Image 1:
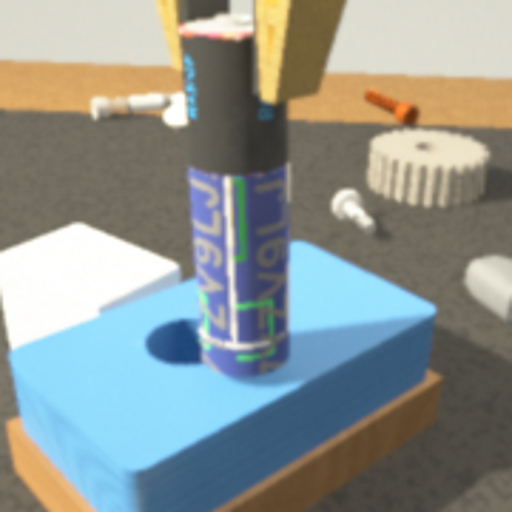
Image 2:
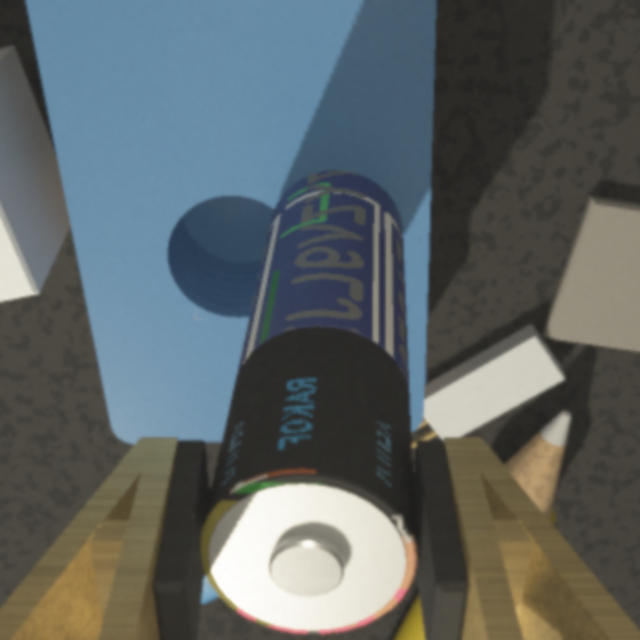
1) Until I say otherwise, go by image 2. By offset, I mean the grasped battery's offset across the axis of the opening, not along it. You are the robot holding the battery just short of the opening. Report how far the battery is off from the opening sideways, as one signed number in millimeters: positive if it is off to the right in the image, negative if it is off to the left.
+14.0 mm
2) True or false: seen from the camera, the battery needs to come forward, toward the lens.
False
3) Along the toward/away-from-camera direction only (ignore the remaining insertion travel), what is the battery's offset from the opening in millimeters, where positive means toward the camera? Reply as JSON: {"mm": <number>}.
{"mm": 5.7}
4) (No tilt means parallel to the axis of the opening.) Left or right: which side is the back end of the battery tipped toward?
Left
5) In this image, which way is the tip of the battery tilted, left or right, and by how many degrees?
Right, 3 degrees
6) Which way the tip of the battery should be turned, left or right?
It should be turned to the left.
